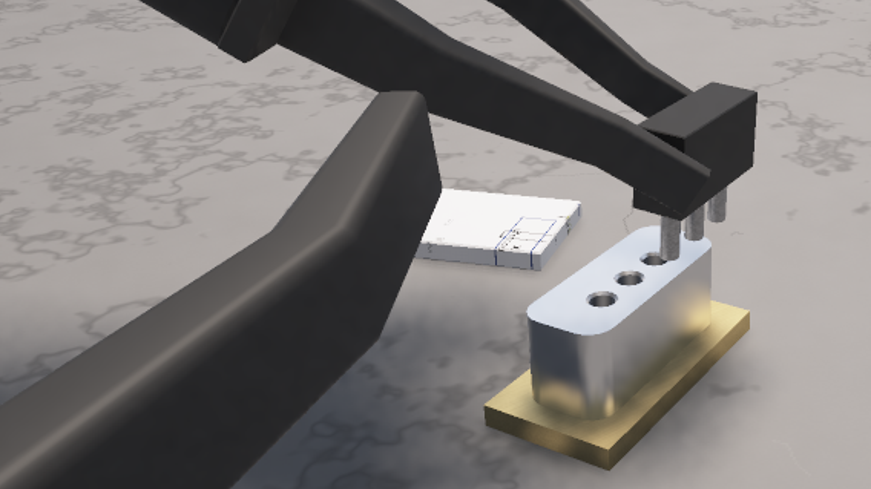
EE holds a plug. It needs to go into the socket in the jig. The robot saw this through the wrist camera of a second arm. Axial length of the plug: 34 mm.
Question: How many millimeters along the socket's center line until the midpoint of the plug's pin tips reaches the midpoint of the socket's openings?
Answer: 10 mm
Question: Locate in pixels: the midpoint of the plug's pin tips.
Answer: (693, 236)
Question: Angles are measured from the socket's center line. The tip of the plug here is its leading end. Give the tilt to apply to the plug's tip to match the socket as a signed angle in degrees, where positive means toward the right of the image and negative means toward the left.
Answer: +2.1°
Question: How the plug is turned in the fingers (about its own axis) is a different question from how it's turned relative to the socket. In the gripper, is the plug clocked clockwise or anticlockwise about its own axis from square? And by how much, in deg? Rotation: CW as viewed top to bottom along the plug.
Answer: 25.0 deg clockwise
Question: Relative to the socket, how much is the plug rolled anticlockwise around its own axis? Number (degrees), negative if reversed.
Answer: 0.8
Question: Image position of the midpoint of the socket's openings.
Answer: (629, 278)
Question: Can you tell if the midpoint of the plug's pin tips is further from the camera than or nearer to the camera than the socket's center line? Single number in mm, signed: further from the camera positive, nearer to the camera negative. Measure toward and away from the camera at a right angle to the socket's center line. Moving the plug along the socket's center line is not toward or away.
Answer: 2
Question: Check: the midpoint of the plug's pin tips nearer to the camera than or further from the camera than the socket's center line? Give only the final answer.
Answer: Further
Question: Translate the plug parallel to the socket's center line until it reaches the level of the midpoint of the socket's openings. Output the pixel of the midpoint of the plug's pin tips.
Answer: (693, 272)
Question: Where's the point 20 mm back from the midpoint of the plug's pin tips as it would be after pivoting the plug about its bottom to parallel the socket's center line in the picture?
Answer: (693, 162)
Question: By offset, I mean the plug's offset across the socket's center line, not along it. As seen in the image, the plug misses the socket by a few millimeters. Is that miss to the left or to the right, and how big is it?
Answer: To the right, 16 mm
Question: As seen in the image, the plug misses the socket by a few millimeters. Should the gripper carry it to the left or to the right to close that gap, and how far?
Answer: To the left, 16 mm
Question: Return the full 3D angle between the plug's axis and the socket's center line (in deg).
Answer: 2.5
